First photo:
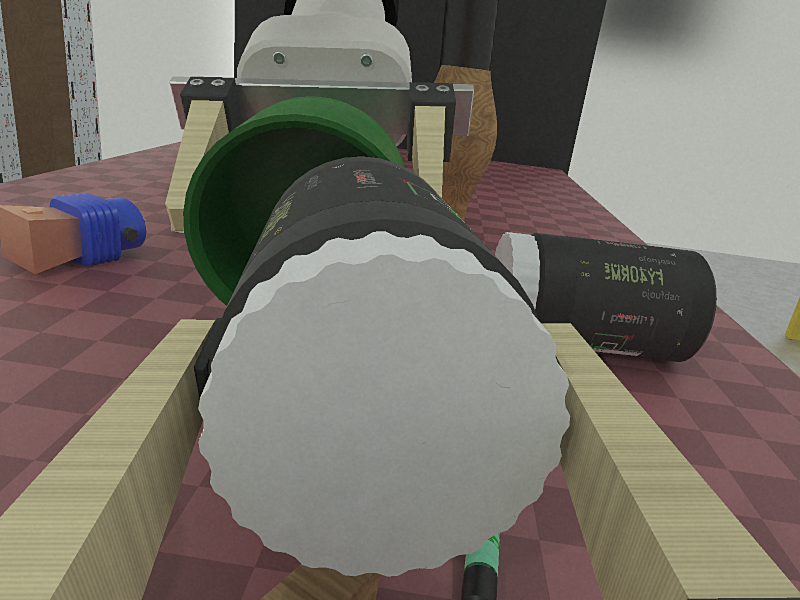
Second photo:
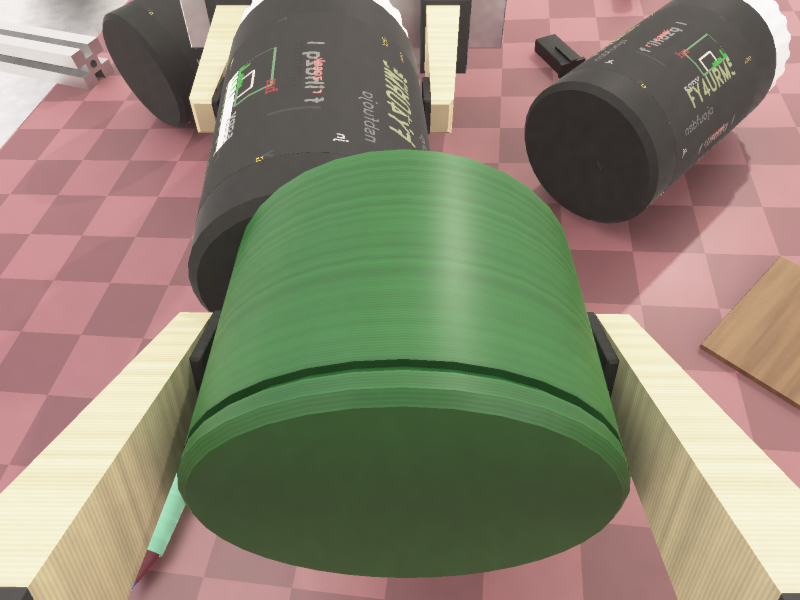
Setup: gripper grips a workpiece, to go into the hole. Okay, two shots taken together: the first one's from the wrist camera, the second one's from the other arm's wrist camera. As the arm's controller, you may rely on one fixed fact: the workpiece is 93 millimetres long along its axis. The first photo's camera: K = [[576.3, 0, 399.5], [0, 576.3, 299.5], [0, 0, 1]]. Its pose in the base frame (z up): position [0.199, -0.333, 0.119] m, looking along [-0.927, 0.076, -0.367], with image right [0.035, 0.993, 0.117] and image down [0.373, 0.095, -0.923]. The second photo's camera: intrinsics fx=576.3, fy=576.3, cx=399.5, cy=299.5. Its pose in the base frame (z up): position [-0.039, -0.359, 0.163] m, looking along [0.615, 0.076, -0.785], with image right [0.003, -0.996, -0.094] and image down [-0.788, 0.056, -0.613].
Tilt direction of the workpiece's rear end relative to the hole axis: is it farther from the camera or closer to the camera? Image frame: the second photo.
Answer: closer

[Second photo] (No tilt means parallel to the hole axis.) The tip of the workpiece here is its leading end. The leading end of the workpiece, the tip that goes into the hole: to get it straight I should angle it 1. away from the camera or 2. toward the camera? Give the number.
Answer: 2

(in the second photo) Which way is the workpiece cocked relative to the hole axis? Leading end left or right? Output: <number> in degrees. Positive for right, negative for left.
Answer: 5

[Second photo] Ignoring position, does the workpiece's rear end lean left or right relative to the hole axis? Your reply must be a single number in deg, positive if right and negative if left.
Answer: -5

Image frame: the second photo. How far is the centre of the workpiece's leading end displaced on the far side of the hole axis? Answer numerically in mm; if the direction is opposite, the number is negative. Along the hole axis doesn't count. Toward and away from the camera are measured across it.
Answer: 6.0

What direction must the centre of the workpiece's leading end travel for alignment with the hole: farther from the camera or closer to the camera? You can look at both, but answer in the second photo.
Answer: closer

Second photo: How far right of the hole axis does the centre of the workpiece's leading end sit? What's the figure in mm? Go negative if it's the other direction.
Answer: -17.2

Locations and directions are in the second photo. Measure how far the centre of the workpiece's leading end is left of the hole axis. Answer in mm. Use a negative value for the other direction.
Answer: 17.2
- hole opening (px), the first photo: (300, 234)
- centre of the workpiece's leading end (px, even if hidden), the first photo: (361, 252)
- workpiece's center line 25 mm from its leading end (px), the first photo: (365, 279)
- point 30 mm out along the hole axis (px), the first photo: (285, 273)
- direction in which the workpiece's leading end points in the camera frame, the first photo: [-0.11, -0.35, 0.93]
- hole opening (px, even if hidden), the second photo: (404, 288)
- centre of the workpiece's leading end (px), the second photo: (321, 291)
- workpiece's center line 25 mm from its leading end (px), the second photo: (322, 209)
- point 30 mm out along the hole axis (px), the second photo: (404, 196)
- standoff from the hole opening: 2.9 mm
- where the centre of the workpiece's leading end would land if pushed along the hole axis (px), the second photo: (320, 302)
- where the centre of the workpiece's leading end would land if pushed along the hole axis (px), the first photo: (361, 248)

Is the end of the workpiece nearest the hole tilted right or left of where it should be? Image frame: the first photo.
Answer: left

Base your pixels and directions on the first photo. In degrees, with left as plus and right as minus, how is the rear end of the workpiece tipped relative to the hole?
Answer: -3°
